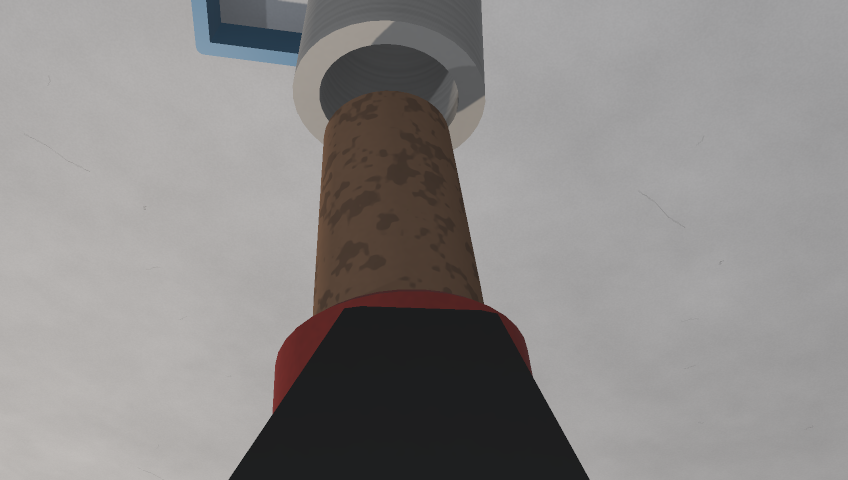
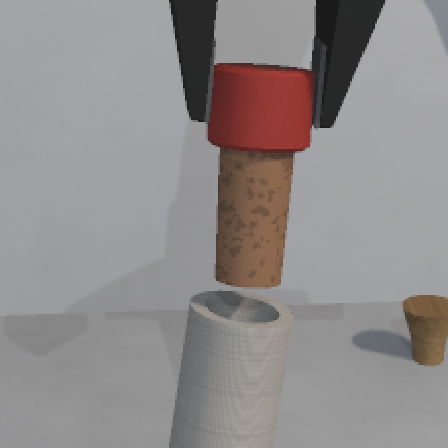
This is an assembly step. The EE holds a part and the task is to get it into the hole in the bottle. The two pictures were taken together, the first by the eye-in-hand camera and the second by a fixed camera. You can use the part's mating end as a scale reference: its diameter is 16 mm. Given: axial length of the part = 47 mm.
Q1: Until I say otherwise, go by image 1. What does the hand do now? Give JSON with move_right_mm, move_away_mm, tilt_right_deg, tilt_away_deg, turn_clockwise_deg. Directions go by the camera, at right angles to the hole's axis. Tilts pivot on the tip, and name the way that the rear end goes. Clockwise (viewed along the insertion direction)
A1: {"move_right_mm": -0.1, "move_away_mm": -0.3, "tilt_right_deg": -5, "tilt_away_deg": 4, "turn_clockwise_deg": 0}
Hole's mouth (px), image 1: (389, 100)
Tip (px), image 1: (387, 141)
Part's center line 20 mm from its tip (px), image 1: (396, 276)
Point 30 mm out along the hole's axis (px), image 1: (375, 311)
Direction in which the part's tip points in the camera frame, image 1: [-0.08, -0.74, 0.67]
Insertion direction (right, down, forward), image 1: [0.02, -0.79, 0.62]
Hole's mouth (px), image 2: (242, 308)
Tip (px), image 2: (247, 280)
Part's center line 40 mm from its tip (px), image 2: (260, 98)
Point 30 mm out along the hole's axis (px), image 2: (262, 177)
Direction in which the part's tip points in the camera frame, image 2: [-0.07, 0.99, 0.11]
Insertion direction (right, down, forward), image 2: [-0.14, 0.97, 0.20]
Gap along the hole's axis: 7 mm
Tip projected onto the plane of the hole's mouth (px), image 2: (243, 308)
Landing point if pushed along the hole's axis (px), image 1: (389, 102)
